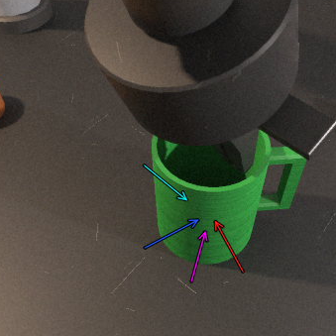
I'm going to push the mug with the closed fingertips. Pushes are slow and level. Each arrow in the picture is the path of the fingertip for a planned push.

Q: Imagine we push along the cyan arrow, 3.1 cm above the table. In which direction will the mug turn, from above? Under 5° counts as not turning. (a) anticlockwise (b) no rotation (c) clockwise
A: a
